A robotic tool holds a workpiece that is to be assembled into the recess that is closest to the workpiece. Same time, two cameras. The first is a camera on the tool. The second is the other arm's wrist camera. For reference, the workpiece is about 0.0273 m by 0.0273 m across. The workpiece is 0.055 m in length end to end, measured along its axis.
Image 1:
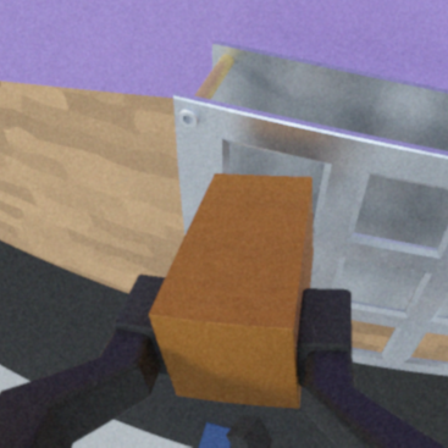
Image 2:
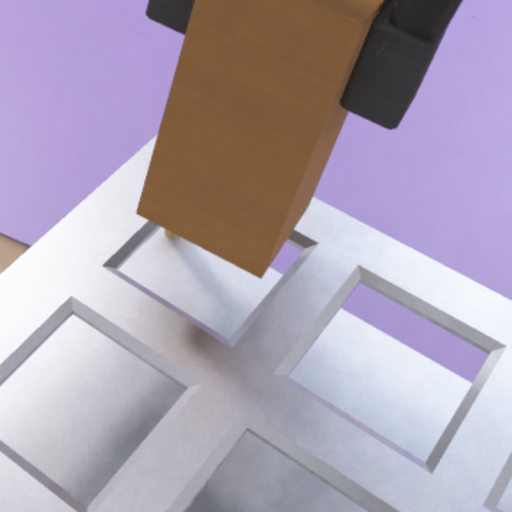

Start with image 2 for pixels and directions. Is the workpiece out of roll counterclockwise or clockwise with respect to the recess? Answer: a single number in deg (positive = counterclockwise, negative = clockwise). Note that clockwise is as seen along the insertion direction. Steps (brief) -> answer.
Across its tip, its midline runs from x=166, y=181 to x=286, y=241
Matched to the recess, that would run from x=172, y=176 to x=281, y=247
So it's rolled about 9° counterclockwise
Final answer: 9
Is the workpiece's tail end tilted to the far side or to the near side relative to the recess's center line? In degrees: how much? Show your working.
Tip at x=225, y=210
30 mm back along its center line: x=268, y=88
If it were straight, that would be at x=233, y=99
The difference has a component of 17.4 px to the far side
At about 3.65 px/mm, that's 17.4 / 3.65 = 4.8 mm
Its tail end leans asin(4.8 / 30) = 9° that way, so its tip points to the near side
Final answer: 9° to the far side
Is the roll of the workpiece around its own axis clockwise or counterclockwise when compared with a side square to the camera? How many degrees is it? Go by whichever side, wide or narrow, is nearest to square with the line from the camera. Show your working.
Across its tip, its midline runs from x=166, y=181 to x=286, y=241
Square to the camera, that would run from x=161, y=188 to x=289, y=233
So it's rolled about 12° clockwise
Final answer: 12° clockwise
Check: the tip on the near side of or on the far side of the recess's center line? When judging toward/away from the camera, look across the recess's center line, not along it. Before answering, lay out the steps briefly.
Image 2: tip at x=225, y=210, recess at x=211, y=254
Image 1: tip at x=265, y=215, recess at x=272, y=190
Let g be the gap along the axis, d the offset away from image 2's camera, and s the offset to the right in image 2
s ≈ 2.2 mm
In image 2 it looks 8.9 mm out along the axis: 0.63 g + 0.78 d - 0.01 s = 8.9
In image 1 it looks 7.6 mm out along the axis: 0.74 g - 0.5 d - 0.45 s = 7.6
Solving: g = 12.5 mm, d = 1.3 mm
Final answer: far side
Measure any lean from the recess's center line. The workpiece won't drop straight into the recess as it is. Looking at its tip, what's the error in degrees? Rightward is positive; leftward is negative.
-12°
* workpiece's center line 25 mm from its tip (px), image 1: x=251, y=272
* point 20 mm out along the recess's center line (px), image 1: x=254, y=238
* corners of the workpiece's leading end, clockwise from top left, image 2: x=194, y=151, x=308, y=207, x=260, y=279, x=135, y=214
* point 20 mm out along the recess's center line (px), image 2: x=215, y=189
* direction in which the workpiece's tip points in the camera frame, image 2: [-0.23, 0.78, 0.58]
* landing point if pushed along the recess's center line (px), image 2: x=222, y=250
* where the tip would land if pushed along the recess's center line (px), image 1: x=276, y=185
